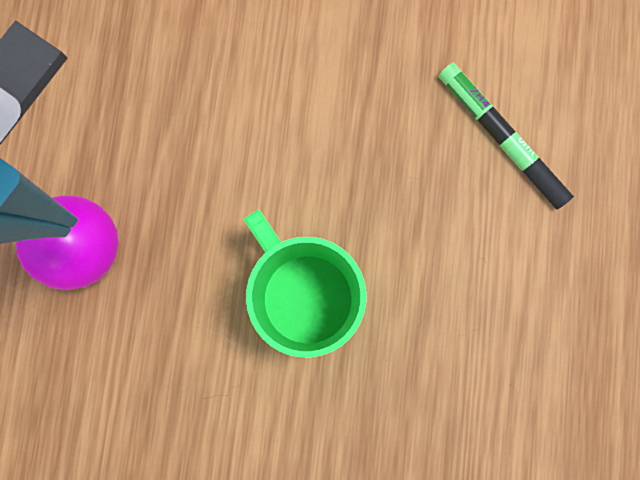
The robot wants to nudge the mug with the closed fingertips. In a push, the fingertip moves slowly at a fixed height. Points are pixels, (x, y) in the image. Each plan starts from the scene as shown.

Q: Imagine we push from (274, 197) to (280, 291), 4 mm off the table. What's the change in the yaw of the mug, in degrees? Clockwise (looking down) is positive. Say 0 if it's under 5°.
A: -44

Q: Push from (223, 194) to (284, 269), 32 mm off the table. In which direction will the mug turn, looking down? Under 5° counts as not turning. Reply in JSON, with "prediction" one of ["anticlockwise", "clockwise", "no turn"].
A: {"prediction": "no turn"}
